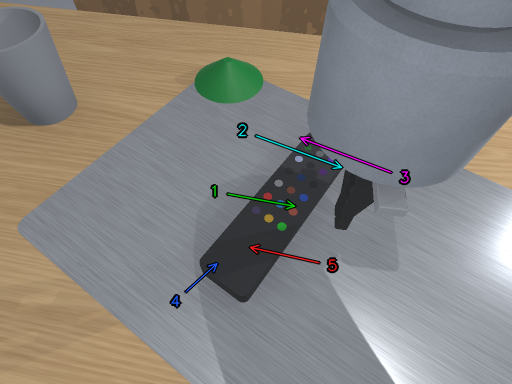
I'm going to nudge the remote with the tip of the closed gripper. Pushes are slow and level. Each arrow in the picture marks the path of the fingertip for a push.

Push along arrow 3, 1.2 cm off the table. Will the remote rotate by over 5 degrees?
Yes
